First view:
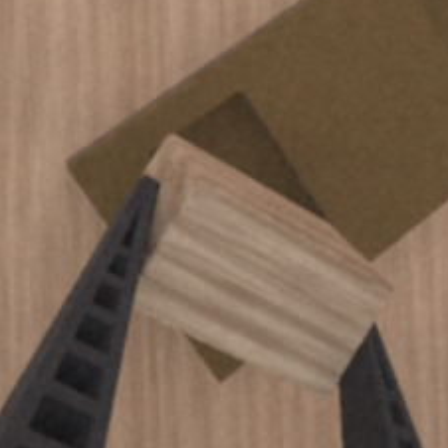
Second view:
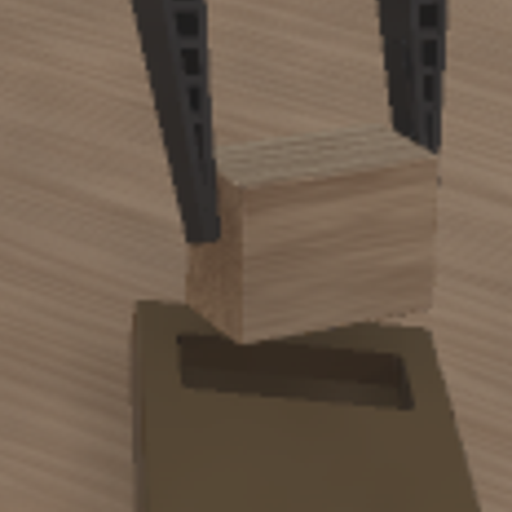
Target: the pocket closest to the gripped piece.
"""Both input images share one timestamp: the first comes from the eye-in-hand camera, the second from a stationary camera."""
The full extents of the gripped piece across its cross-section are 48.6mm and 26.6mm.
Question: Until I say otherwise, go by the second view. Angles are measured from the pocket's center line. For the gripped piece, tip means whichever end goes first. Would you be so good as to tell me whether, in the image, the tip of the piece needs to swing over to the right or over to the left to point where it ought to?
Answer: It needs to swing 6° over to the left.
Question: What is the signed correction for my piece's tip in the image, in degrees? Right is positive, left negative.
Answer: -6°
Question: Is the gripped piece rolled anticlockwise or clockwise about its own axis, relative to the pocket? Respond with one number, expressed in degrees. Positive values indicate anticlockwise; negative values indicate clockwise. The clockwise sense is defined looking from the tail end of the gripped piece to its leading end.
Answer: 24
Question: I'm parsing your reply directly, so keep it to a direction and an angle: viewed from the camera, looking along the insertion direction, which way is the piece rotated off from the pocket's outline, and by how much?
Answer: counterclockwise 24°
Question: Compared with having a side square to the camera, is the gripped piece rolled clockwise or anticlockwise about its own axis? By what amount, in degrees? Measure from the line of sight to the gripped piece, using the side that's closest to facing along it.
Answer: 30 degrees anticlockwise
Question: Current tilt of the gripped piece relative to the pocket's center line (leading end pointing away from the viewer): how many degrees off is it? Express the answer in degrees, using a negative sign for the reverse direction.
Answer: -1
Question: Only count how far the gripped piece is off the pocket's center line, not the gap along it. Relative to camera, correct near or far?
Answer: Near
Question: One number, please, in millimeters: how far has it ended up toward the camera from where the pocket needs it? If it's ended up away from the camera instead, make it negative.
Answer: -9.3 mm
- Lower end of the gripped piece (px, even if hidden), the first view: [224, 228]
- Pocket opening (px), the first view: [249, 202]
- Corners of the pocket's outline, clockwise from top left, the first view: [146, 155], [241, 88], [345, 245], [256, 315]
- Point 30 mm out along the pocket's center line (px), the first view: [281, 235]
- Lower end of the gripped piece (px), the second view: [309, 306]
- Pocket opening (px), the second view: [294, 371]
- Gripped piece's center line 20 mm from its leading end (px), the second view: [312, 218]
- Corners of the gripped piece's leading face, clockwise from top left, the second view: [186, 304], [373, 270], [431, 309], [240, 345]
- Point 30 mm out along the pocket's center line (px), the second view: [314, 238]
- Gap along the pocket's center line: 11.0 mm
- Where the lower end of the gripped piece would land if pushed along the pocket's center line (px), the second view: [302, 354]
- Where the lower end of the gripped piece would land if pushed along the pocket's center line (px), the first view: [215, 216]
